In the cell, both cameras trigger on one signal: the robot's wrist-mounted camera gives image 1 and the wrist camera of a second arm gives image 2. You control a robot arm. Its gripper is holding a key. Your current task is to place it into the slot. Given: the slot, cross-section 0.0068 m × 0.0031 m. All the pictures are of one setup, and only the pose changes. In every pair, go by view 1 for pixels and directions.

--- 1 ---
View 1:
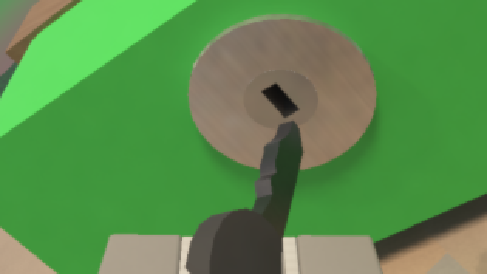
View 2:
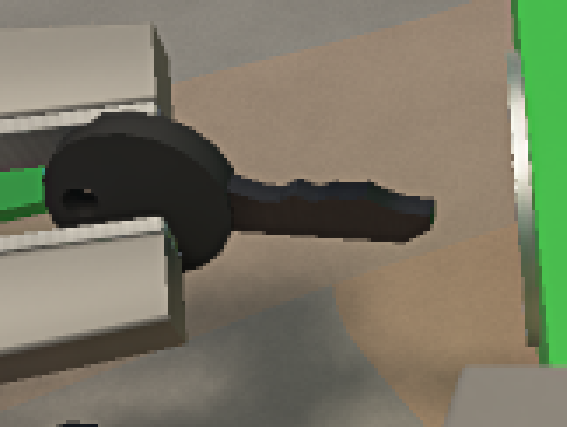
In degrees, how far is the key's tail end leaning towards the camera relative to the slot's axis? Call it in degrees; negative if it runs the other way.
-5
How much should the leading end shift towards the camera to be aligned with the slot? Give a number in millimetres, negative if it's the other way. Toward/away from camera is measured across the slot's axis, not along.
-1
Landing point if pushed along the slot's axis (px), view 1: (289, 94)

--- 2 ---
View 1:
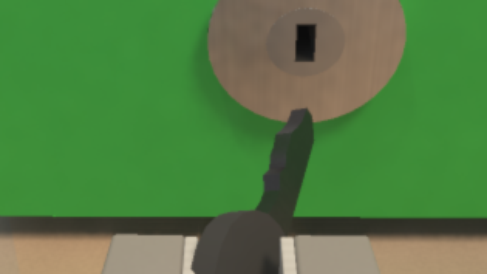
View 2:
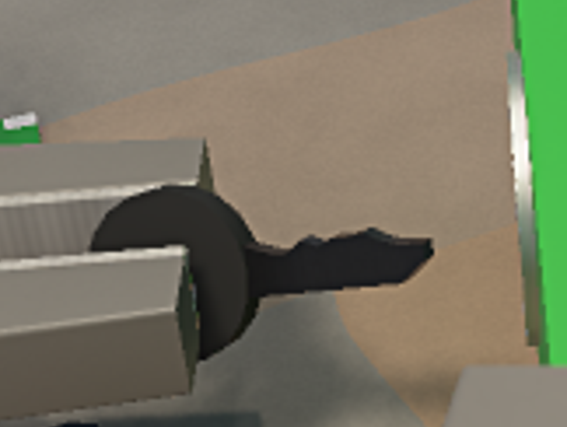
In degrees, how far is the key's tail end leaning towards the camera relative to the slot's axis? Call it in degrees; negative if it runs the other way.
-11
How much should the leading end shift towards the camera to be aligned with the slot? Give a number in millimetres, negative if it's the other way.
6
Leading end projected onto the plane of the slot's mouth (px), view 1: (297, 79)
